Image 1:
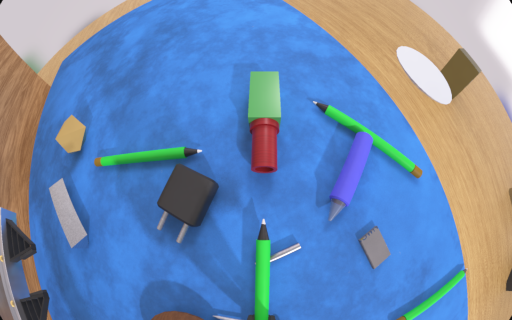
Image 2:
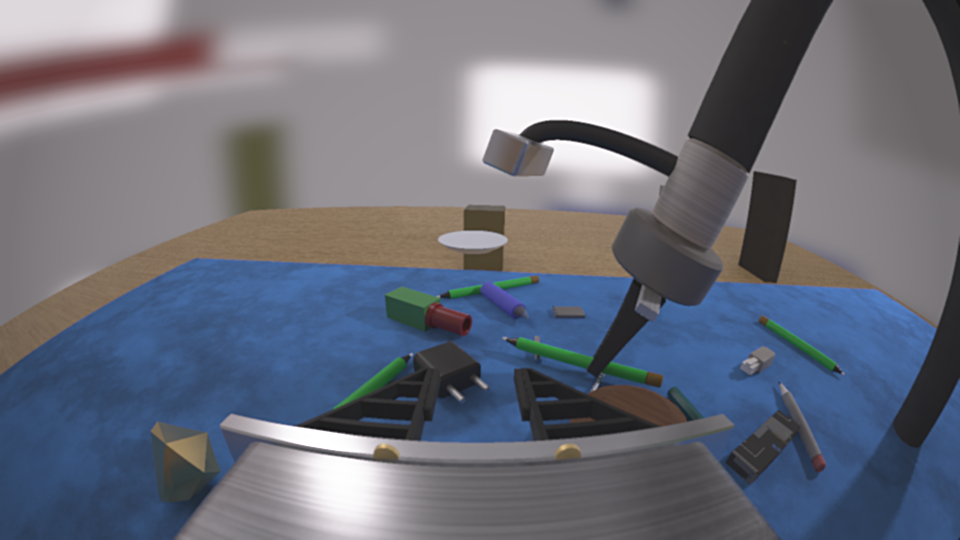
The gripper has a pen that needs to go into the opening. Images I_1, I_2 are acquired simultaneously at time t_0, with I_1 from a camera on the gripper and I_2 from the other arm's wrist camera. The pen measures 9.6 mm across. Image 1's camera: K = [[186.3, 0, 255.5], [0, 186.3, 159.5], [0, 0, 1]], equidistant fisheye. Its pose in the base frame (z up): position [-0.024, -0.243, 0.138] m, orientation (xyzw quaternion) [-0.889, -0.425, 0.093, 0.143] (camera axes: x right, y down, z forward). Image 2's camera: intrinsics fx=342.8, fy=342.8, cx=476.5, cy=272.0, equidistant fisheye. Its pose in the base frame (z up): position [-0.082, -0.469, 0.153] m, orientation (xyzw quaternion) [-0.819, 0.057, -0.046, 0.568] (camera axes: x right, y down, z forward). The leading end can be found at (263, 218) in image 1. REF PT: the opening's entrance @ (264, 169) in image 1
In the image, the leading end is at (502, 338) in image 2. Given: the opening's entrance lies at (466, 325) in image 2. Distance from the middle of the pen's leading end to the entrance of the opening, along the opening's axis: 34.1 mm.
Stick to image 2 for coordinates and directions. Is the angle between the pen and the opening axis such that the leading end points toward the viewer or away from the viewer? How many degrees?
0°

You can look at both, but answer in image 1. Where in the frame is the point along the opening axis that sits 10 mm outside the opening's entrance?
(264, 183)

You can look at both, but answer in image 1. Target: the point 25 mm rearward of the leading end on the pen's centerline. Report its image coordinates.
(263, 255)

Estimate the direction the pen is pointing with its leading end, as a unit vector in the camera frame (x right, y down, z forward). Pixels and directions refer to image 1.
[0.02, -0.94, 0.33]

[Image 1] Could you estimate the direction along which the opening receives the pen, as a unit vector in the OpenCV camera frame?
[0.02, -0.94, 0.33]

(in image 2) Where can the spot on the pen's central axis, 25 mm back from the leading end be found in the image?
(531, 346)

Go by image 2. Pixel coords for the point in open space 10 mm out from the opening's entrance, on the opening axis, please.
(476, 328)

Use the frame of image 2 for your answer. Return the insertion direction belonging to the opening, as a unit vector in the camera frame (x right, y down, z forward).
[-0.85, -0.19, 0.49]

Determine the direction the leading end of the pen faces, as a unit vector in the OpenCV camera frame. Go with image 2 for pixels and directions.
[-0.86, -0.19, 0.48]

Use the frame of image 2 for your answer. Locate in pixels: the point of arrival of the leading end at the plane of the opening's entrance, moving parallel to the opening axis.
(466, 326)

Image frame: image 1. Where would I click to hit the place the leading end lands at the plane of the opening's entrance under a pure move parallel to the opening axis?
(264, 170)
